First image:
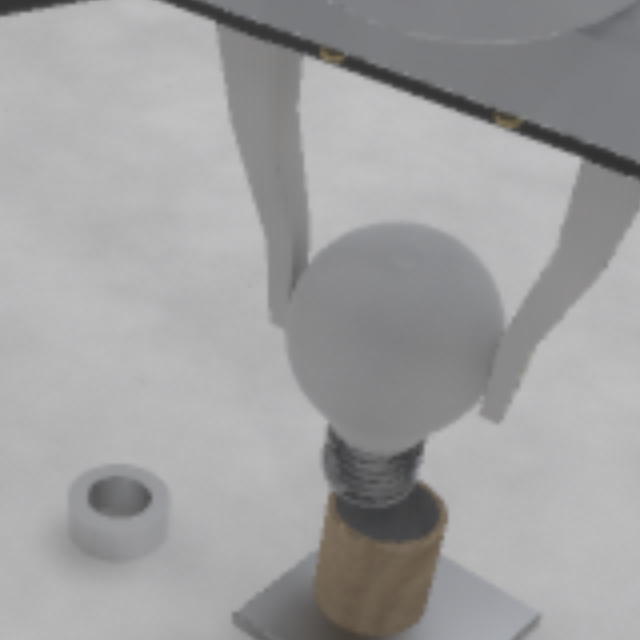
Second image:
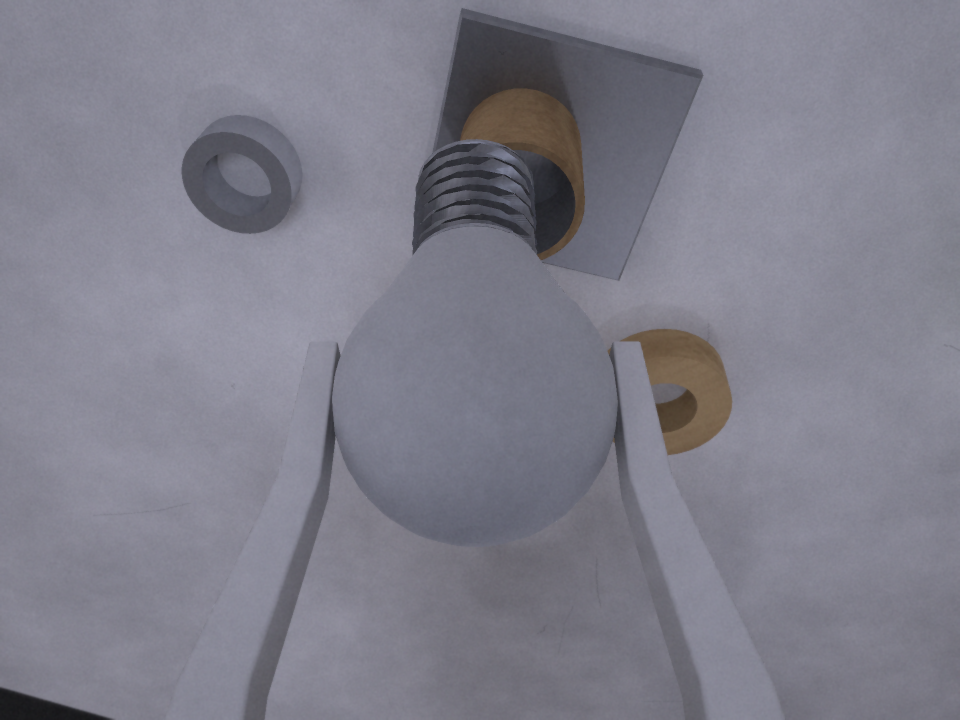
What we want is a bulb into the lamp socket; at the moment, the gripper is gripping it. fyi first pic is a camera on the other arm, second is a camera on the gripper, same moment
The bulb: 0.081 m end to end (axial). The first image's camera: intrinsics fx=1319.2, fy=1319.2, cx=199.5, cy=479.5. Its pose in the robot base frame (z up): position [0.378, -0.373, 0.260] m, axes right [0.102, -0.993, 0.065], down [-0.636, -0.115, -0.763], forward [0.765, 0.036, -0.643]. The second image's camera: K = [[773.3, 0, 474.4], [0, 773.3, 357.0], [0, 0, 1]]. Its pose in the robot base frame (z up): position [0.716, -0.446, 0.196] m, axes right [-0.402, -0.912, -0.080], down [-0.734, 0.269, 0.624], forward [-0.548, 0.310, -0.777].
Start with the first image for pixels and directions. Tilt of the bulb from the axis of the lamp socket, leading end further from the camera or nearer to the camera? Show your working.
Leading end at [369, 469]
50 mm back along its center line: [390, 349]
If it were straight, that would be at [400, 309]
The difference has a component of 33.2 px nearer to the camera
At about 2.29 px/mm, that's 33.2 / 2.29 = 14.5 mm
Its tail end leans asin(14.5 / 50) = 17° that way, so its leading end points further from the camera
=> Further

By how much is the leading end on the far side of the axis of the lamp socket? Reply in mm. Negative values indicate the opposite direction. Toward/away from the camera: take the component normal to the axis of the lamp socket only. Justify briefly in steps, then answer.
The first image: leading end at [369, 469], lamp socket at [388, 507]
The second image: leading end at [474, 182], lamp socket at [515, 206]
Let g be the gap along the axis, d the offset away from the first image's camera, and s the offset to the right in the first image
s ≈ -6.6 mm
In the first image it looks 8.7 mm out along the axis: 0.77 g + 0.64 d + 0.01 s = 8.7
In the second image it looks -4.4 mm out along the axis: 0.46 g - 0.84 d - 0.29 s = -4.4
Solving: g = 3.5 mm, d = 9.4 mm
=> 9.4

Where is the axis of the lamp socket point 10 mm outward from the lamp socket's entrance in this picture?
[394, 478]

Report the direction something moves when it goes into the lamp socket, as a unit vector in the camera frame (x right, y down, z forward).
[-0.06, 0.76, 0.64]

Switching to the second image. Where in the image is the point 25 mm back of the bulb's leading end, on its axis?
[474, 268]

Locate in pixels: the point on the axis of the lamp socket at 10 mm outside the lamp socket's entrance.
[513, 228]

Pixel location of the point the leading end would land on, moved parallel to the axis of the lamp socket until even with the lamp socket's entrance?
[476, 175]

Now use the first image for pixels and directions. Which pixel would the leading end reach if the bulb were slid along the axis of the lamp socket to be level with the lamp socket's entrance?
[367, 480]

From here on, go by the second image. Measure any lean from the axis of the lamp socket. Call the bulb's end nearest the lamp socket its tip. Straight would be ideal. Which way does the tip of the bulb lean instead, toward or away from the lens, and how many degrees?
Toward the lens, 16°
